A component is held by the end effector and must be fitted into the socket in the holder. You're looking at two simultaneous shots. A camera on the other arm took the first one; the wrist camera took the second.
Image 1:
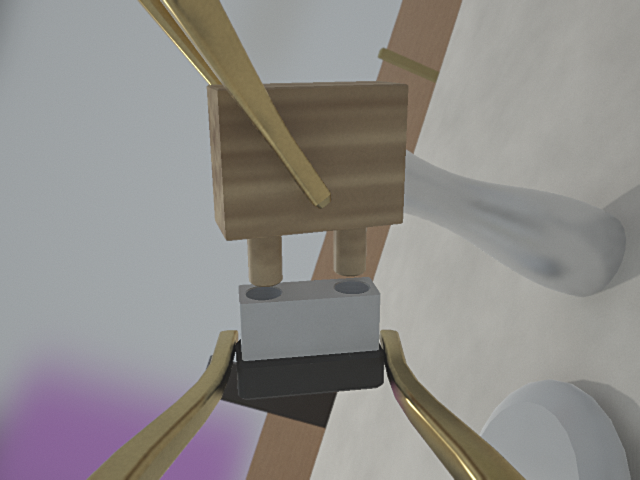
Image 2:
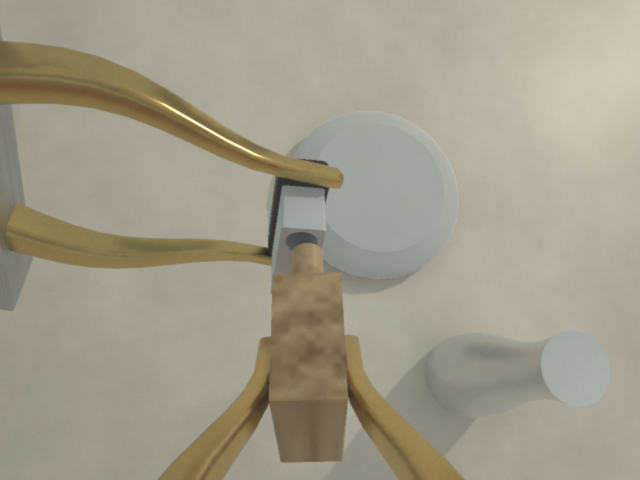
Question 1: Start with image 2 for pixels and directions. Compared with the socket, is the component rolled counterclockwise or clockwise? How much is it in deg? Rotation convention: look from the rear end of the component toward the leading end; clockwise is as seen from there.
counterclockwise, 9 degrees

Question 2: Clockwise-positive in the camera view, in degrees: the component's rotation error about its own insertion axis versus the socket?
-9°

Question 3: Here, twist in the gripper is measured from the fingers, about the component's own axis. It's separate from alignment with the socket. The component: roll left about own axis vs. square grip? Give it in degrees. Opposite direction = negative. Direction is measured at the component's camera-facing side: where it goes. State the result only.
0

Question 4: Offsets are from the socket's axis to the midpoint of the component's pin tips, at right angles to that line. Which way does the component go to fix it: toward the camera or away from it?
Toward the camera, 1 mm.

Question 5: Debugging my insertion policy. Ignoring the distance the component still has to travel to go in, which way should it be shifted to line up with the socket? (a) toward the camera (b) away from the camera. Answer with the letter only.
a

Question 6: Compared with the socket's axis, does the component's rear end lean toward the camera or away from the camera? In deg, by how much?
0 degrees

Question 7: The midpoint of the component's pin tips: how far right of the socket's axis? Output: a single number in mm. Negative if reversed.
3

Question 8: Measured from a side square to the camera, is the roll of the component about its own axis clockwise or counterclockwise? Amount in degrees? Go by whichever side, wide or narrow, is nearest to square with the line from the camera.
counterclockwise, 1 degree
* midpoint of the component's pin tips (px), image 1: (308,276)
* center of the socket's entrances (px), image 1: (308,289)
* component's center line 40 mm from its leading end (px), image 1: (306,119)
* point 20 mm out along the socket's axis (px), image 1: (307,213)
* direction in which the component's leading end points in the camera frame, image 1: [0.01, 0.95, 0.31]
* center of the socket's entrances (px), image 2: (296,264)
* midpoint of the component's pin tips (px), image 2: (308,273)
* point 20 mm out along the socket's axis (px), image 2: (296,324)
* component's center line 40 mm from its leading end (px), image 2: (309,403)
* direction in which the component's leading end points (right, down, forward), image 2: [-0.02, -0.80, 0.60]
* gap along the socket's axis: 2 mm
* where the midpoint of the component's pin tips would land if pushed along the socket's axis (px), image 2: (308,266)
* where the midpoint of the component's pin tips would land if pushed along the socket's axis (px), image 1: (308,284)

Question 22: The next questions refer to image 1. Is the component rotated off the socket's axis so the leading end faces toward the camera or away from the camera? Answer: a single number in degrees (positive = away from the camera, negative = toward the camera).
0
